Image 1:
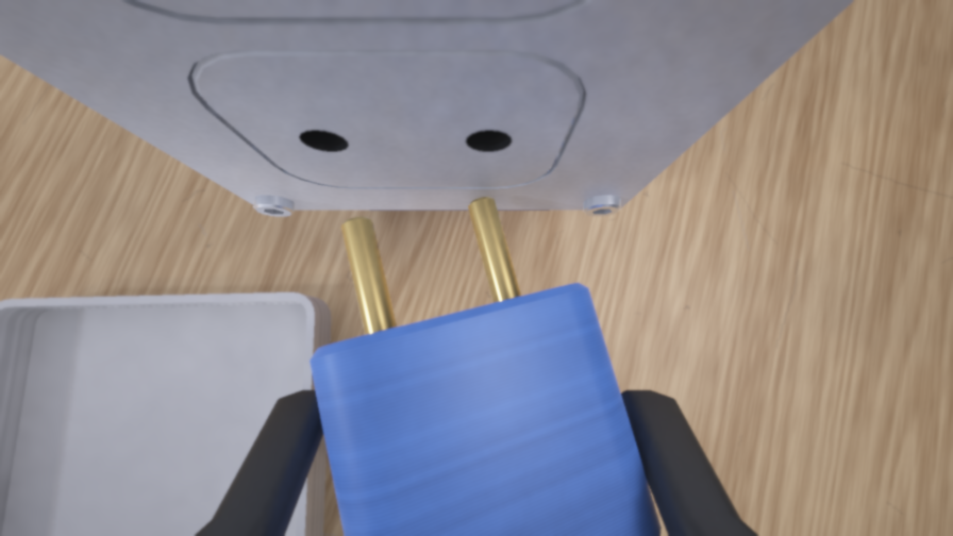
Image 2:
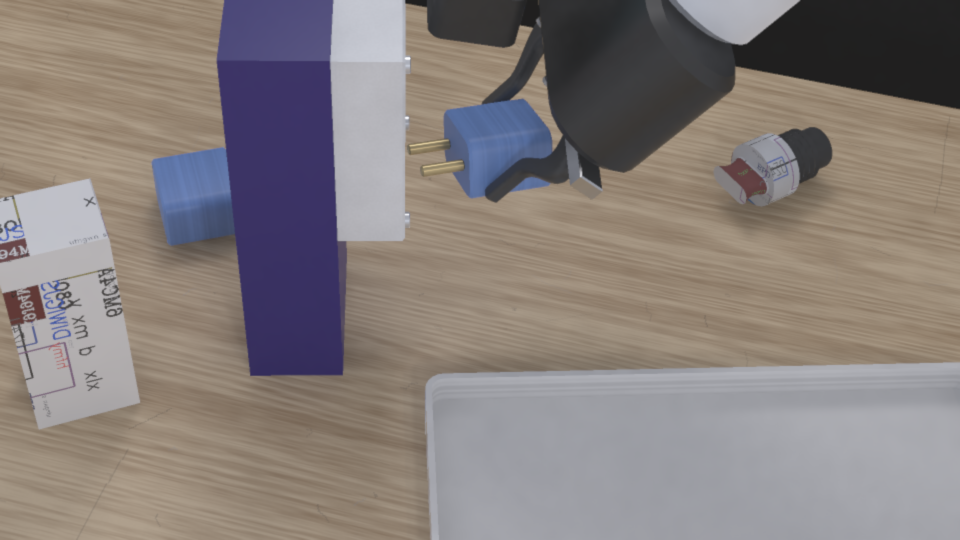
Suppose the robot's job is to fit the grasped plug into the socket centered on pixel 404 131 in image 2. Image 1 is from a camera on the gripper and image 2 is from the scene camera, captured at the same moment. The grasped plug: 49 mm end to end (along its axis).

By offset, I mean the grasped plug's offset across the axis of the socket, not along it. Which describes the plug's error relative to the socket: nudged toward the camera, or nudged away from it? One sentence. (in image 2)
It's nudged away from the camera.
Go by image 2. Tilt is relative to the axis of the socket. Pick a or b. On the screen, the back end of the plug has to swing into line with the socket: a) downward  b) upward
a
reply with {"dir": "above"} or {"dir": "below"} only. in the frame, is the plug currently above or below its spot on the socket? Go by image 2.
{"dir": "below"}
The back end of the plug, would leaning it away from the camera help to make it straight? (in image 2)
No
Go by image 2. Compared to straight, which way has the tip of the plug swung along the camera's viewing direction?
Toward the camera
